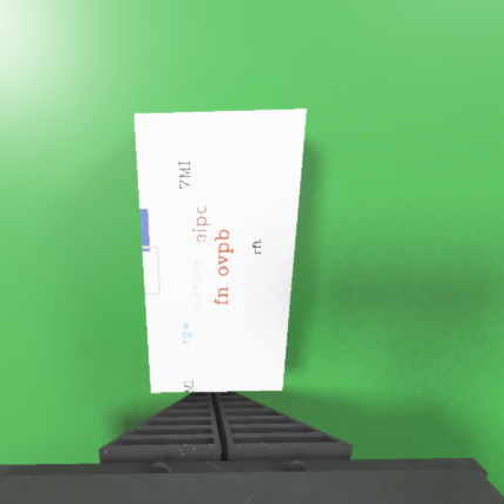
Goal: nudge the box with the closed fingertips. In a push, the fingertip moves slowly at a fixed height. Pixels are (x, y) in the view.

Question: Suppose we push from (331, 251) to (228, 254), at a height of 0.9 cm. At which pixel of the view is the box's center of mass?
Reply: (213, 257)

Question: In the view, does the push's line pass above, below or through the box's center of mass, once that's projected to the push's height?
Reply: Through it

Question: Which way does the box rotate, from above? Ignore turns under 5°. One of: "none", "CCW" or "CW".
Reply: none
